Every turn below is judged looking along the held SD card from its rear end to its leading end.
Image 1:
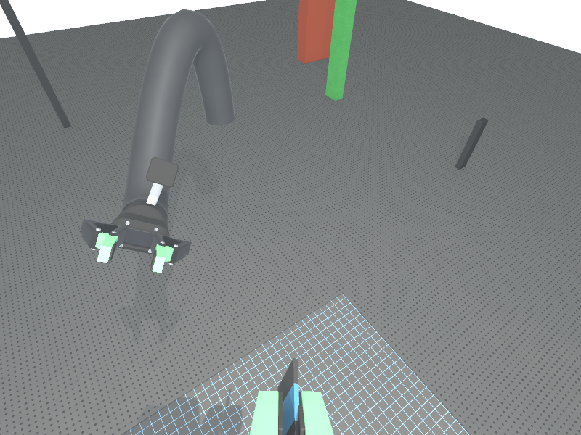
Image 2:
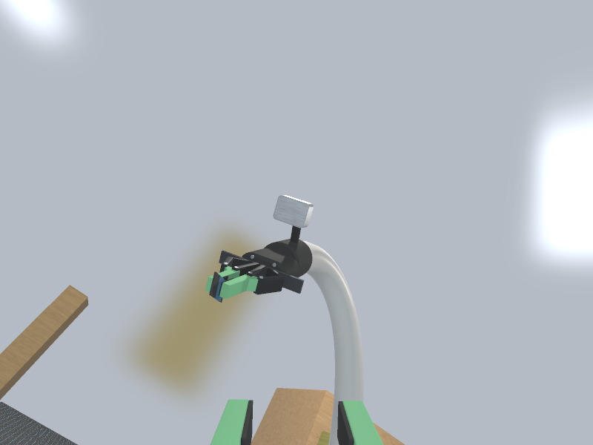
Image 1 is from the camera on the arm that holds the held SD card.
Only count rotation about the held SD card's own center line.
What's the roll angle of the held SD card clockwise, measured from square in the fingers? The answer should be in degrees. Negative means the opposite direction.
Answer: 16.2
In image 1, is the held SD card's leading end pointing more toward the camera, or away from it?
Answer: Away
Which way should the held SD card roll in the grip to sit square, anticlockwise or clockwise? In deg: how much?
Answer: 16.2° anticlockwise
